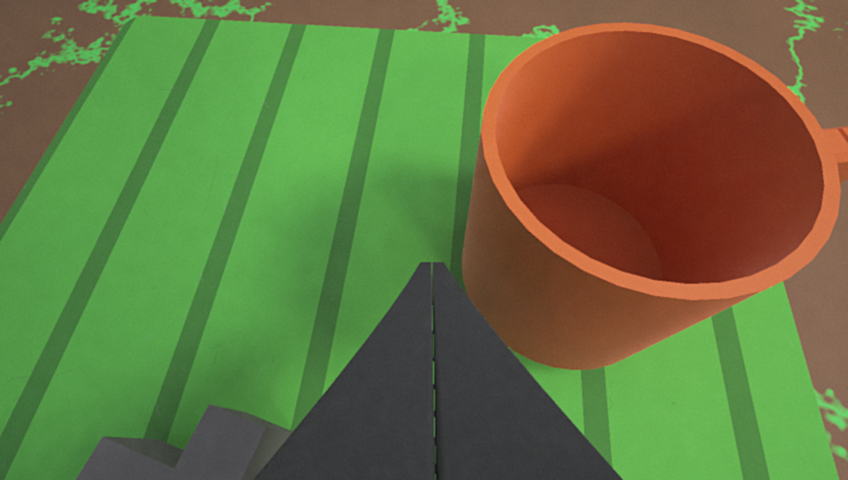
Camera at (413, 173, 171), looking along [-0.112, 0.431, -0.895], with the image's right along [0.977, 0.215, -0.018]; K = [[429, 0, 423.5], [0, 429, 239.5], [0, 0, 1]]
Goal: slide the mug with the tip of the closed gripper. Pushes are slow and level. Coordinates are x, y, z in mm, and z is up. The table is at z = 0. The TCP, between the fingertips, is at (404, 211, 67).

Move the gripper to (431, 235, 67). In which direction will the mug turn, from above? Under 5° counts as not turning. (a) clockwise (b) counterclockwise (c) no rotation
c
